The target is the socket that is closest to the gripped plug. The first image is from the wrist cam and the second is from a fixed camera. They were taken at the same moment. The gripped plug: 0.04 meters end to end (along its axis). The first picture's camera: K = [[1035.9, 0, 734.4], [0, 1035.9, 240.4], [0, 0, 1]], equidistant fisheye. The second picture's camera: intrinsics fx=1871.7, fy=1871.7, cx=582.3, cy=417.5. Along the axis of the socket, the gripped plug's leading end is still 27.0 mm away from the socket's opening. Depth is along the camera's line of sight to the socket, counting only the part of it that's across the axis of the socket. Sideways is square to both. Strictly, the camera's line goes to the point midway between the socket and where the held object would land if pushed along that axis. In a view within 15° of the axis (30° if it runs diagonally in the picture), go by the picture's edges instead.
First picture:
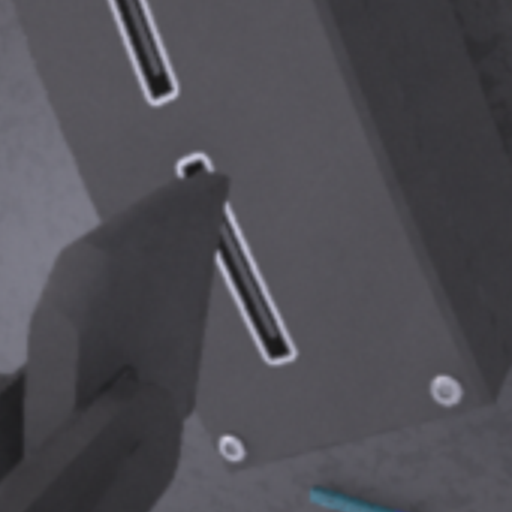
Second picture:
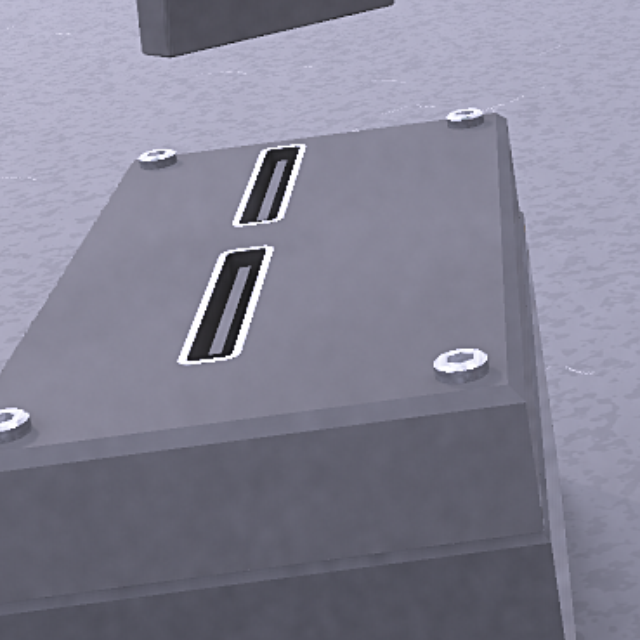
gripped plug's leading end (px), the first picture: (195, 295)
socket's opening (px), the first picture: (235, 262)
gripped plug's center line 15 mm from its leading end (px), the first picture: (148, 341)
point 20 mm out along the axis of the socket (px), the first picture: (177, 316)
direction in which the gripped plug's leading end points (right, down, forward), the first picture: [-0.09, -0.30, 0.95]
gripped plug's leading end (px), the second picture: (276, 28)
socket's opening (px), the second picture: (229, 300)
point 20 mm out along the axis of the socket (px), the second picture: (191, 116)
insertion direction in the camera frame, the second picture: [0.12, 0.91, 0.40]
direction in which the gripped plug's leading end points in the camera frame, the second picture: [0.02, 0.93, 0.37]
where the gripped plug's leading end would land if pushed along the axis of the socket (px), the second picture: (322, 278)
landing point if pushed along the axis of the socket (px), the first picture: (276, 223)

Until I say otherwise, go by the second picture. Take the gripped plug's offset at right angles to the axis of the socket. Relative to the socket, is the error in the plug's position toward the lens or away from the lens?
Away from the lens

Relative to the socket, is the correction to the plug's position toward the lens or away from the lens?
Toward the lens

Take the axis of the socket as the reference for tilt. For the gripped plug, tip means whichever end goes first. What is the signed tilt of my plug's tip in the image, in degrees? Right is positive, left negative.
-6°

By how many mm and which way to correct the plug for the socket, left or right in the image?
10.1 mm left

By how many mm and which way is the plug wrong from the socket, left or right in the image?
10.1 mm right

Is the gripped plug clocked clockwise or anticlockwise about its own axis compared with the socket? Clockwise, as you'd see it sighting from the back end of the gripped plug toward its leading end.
clockwise

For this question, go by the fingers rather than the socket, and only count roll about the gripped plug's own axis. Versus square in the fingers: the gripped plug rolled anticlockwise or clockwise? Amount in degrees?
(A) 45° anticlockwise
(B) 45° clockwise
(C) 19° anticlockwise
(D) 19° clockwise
D

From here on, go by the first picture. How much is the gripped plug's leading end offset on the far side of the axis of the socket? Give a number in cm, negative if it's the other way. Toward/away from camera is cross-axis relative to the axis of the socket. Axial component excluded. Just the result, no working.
-1.02
